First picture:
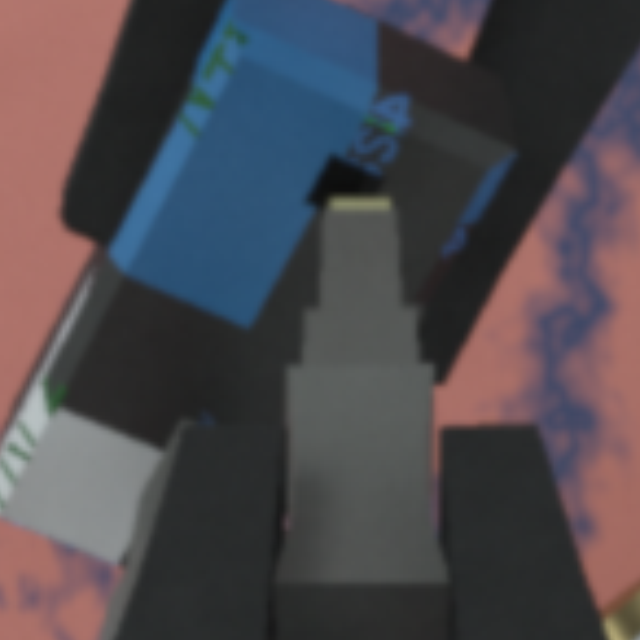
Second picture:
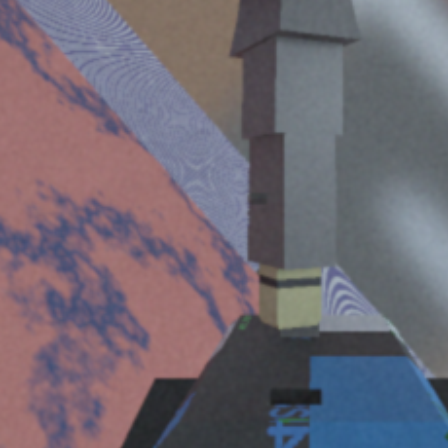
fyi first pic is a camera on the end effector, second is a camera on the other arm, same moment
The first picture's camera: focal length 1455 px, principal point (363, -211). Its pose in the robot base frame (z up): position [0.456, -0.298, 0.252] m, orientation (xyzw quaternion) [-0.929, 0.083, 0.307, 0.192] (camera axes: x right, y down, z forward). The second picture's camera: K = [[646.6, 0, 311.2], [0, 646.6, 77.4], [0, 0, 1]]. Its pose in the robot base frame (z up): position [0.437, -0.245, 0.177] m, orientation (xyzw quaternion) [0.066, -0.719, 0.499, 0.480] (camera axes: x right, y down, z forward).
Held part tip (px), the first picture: (360, 222)
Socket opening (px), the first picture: (344, 190)
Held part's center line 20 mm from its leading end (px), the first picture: (360, 386)
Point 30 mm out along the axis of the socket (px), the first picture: (340, 432)
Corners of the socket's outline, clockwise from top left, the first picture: (330, 152), (386, 177), (358, 227), (303, 202)
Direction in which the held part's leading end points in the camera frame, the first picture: [0.00, -0.25, 0.97]
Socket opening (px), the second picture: (295, 396)
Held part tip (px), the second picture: (289, 323)
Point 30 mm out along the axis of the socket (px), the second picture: (296, 93)
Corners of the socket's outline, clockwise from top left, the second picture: (270, 388), (321, 388), (322, 404), (267, 404)
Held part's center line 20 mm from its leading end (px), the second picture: (290, 118)
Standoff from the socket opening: 7.1 mm
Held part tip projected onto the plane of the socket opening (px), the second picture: (288, 401)
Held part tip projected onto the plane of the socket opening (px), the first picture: (359, 176)
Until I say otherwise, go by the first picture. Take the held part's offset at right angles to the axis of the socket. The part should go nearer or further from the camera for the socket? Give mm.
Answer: Further, 1.3 mm.
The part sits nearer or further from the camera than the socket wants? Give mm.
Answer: Nearer, 1.3 mm.
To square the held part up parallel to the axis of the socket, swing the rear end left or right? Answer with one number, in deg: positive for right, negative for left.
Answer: 0
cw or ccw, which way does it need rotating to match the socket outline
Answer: cw
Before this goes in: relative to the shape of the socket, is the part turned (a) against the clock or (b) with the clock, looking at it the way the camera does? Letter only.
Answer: a
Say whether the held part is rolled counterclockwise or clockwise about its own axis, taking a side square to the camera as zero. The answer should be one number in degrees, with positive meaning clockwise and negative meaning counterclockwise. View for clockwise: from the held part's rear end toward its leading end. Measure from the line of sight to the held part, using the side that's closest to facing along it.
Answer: 0
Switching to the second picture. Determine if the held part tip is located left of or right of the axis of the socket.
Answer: Left
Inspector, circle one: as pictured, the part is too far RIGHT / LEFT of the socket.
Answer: Left
